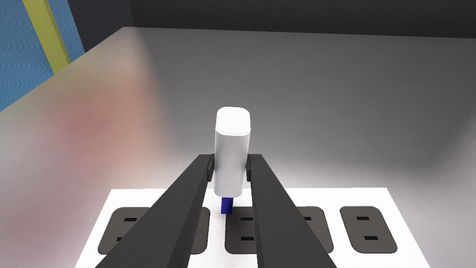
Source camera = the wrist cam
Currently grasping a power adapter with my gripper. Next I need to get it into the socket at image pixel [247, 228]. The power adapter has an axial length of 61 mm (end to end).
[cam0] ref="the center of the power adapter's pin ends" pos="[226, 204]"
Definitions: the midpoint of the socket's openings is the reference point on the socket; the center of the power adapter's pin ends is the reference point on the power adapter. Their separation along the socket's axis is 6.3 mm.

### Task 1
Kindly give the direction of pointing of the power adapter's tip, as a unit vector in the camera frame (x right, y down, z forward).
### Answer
[-0.08, 0.80, 0.59]
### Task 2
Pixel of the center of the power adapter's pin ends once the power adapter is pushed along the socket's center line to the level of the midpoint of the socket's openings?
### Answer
[227, 211]
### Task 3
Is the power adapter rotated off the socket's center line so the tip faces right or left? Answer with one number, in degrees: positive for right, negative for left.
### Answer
-4.7
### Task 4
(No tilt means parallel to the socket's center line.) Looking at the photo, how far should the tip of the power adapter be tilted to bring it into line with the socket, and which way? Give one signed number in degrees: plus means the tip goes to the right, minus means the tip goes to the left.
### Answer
4.7°
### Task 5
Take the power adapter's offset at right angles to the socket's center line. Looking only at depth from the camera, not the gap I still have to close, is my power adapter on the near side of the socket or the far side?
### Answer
It's on the far side.
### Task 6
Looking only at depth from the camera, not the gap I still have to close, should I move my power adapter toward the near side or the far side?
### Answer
Toward the near side.
